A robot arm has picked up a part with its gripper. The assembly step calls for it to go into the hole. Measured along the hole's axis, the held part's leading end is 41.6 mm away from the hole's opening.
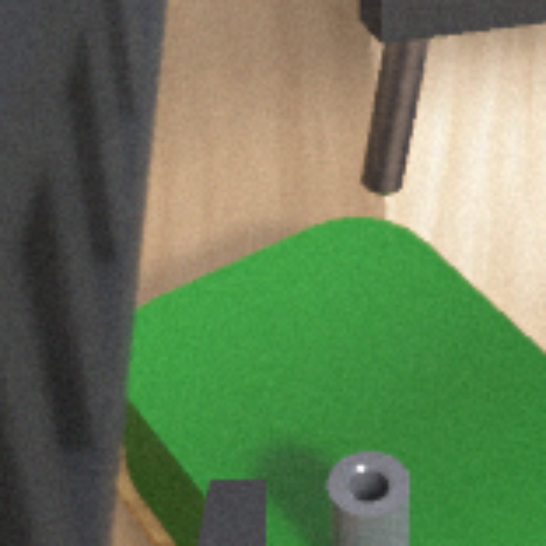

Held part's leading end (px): (381, 183)
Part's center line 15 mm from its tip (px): (405, 48)
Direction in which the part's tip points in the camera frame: [-0.14, 0.77, 0.62]
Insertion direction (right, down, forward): [0.00, 0.74, 0.67]
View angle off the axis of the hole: 39 deg
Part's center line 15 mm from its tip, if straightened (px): (380, 52)
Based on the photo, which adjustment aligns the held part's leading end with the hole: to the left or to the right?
Left
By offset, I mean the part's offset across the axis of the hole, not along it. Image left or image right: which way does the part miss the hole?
Image right
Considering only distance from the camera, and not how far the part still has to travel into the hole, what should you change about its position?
Move it closer to the camera
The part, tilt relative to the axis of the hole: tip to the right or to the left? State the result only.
Left
